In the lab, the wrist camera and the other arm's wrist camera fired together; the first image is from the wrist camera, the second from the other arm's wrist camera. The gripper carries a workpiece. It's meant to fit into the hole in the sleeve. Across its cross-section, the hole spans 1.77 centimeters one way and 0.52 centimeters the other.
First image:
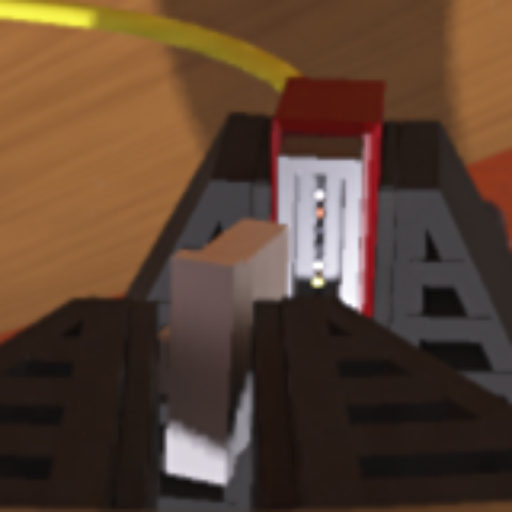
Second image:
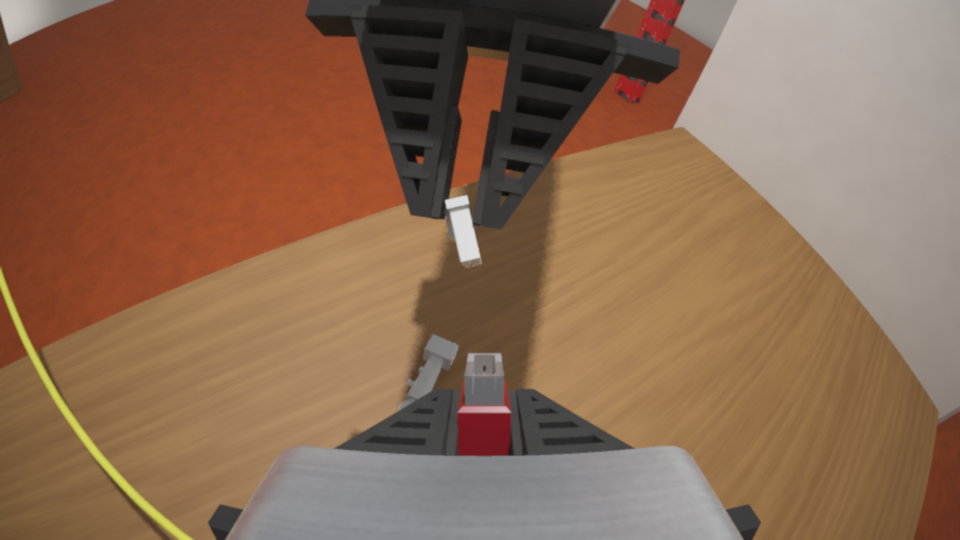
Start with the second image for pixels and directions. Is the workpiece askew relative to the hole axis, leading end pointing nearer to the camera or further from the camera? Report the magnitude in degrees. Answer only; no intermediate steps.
6 degrees nearer
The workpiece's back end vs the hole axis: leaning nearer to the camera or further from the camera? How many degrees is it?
6 degrees further
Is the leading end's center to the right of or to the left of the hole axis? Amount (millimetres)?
3 mm left
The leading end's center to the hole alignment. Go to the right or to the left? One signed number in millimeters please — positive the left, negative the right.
-3
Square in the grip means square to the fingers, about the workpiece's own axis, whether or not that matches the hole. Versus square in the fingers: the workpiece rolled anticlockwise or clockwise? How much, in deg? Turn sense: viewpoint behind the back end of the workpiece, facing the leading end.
2 degrees clockwise
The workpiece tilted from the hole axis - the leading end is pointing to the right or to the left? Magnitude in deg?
13 degrees right
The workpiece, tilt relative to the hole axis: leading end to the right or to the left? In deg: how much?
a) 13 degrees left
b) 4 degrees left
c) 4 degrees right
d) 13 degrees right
d
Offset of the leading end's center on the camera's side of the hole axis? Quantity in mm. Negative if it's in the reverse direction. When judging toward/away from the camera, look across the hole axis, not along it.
-5
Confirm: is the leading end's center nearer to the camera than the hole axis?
No
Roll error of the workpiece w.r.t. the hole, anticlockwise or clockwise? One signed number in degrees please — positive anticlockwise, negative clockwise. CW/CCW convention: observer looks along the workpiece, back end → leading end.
0
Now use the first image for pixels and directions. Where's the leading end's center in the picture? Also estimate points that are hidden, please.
(262, 313)
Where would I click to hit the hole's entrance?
(317, 253)
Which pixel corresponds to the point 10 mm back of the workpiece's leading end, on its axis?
(220, 353)
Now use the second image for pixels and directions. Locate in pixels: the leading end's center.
(472, 263)
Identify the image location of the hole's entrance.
(484, 363)
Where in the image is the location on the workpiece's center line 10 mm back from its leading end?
(463, 223)
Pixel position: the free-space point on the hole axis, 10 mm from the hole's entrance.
(484, 321)
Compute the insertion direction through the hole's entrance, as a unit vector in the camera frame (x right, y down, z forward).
[0.00, 1.00, 0.03]
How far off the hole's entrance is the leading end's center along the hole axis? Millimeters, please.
23 mm
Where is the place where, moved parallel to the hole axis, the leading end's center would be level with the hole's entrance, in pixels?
(472, 358)
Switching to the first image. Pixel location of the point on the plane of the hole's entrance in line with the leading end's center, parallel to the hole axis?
(289, 212)
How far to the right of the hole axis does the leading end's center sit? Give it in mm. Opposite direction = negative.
-4
